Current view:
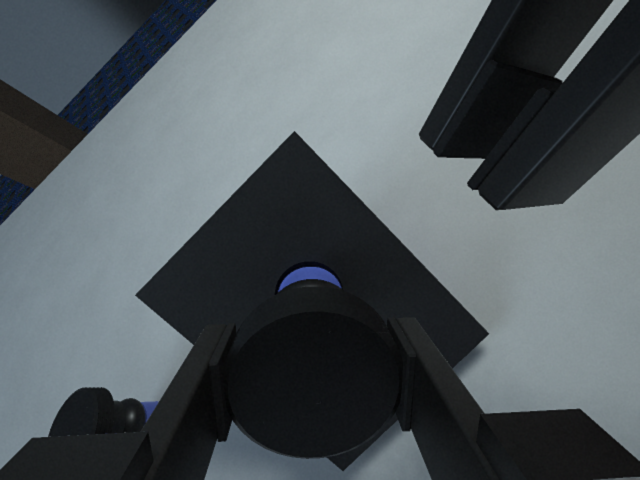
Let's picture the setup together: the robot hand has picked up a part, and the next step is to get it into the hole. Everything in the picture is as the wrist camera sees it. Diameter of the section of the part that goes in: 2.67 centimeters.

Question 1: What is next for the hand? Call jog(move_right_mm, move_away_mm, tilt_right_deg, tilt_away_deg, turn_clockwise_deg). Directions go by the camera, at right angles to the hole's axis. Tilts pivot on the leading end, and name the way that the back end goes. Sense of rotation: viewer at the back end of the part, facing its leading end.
jog(-0.5, -0.1, 1, -6, 0)
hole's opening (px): [309, 294]
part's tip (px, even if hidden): [310, 296]
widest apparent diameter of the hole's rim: 69 px
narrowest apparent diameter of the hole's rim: 66 px
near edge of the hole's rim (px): [306, 261]
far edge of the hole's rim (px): [311, 327]
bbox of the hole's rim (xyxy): [274, 261, 342, 327]
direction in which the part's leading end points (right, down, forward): [-0.05, -0.24, 0.97]
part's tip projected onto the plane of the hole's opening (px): [310, 294]
